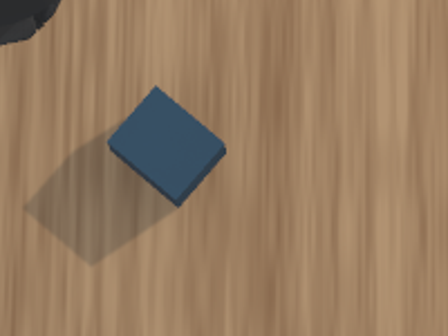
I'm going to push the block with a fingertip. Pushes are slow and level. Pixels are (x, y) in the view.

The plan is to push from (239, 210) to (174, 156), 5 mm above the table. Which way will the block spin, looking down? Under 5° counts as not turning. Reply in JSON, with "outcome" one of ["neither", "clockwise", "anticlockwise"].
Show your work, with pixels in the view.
In the view, it goes mostly left.
The center of mass is at (167, 147).
The push's line passes through the center of mass.
Pushing left, through the center of mass, slides it with almost no turn.
Answer: {"outcome": "neither"}
